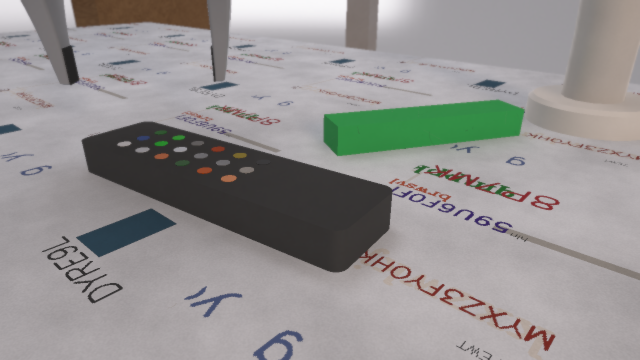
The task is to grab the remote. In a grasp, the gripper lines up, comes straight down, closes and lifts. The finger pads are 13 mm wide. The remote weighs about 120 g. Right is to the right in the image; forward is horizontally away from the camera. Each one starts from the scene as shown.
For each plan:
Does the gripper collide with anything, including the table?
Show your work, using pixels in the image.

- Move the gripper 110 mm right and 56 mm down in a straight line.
Path of the gripper's tip: (146, 81) to (329, 167)
Height above the table: 46 mm to -10 mm
After 61 mm, a finger hits the remote at (171, 131).
Answer: Yes.

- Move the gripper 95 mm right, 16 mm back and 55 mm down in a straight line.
Path of the gripper's tip: (146, 81) to (306, 177)
Height above the table: 46 mm to -10 mm
After 55 mm, a finger hits the remote at (159, 128).
Answer: Yes.
